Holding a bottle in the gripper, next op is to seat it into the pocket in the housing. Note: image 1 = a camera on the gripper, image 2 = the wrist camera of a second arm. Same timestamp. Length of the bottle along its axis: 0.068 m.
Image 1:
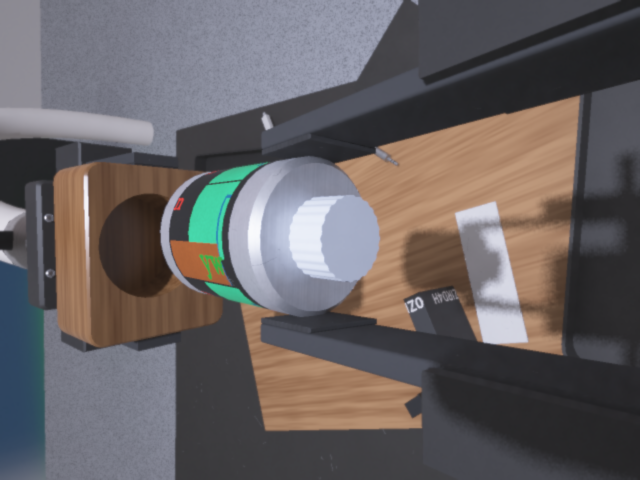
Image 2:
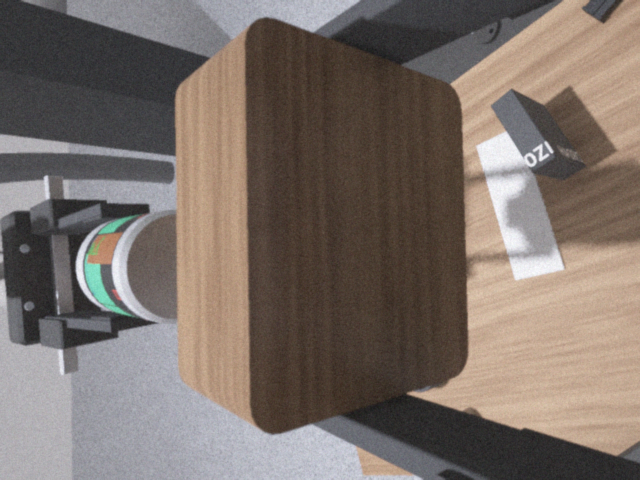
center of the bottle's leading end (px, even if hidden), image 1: (217, 233)
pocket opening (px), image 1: (152, 245)
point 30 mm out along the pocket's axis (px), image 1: (187, 248)
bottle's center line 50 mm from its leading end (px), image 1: (306, 236)
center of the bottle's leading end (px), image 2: (180, 266)
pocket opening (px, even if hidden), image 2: (274, 244)
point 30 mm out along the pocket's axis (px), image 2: (228, 246)
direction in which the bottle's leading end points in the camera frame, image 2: [0.69, -0.03, -0.72]
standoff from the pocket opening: 60 mm
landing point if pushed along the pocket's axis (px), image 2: (257, 269)
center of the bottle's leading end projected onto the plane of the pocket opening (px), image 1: (140, 231)
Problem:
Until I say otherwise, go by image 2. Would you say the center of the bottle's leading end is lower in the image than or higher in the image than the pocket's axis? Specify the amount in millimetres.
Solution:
lower, 7 mm
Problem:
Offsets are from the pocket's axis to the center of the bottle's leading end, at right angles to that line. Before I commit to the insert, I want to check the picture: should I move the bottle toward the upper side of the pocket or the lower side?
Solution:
Move it toward the upper side in the picture.
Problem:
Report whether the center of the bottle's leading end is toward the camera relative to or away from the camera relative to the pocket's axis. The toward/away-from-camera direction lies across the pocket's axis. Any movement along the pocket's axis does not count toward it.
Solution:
toward
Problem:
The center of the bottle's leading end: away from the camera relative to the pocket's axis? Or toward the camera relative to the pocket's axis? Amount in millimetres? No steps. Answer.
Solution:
toward, 6 mm
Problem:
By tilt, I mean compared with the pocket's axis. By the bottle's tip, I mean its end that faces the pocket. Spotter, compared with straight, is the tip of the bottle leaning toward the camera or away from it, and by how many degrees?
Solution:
Away from the camera, 6°
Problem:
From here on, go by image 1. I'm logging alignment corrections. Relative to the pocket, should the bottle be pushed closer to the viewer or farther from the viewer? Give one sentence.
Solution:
It should be pushed farther from the viewer.
